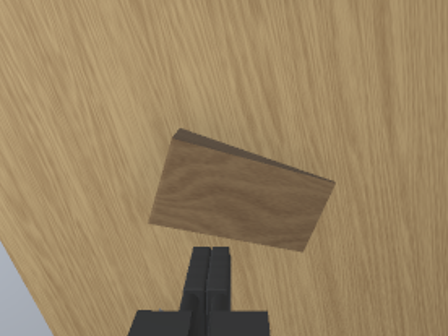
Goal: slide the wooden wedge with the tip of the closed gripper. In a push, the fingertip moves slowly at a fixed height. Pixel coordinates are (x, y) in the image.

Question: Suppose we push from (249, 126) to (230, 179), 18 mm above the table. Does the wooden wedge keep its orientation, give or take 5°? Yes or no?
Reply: Yes
